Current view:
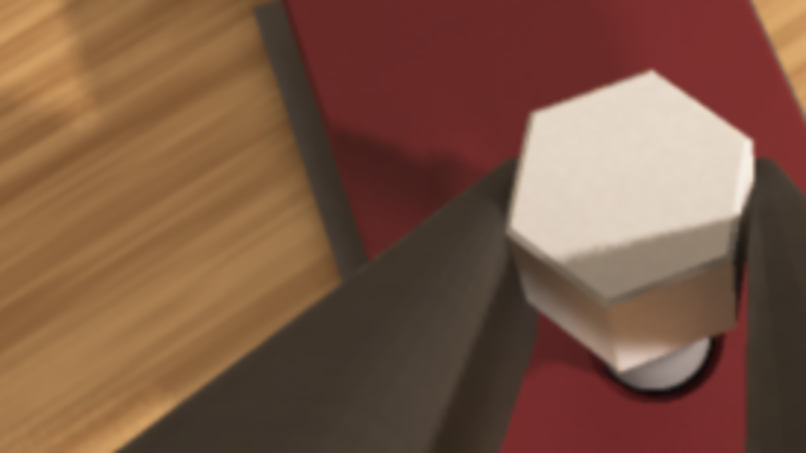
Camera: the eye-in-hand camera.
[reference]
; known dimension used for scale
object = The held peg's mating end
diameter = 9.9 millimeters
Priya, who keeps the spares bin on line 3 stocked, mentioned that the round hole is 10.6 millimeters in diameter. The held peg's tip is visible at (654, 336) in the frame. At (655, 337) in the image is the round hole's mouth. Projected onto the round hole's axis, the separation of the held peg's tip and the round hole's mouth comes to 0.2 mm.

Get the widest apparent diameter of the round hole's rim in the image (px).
117 px
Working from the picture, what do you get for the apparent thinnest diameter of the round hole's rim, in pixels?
109 px
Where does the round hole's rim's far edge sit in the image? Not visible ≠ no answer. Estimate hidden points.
(648, 283)
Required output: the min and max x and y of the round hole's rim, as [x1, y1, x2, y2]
[597, 282, 714, 393]
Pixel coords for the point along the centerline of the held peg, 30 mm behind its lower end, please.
(631, 200)
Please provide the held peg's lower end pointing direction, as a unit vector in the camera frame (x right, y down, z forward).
[0.01, 0.45, 0.89]
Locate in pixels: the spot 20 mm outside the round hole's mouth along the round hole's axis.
(643, 252)
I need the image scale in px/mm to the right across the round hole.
11.1
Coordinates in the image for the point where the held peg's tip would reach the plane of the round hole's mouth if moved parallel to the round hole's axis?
(654, 336)
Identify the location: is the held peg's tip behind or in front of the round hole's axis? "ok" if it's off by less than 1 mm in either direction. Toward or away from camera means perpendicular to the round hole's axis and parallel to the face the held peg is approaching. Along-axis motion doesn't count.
ok
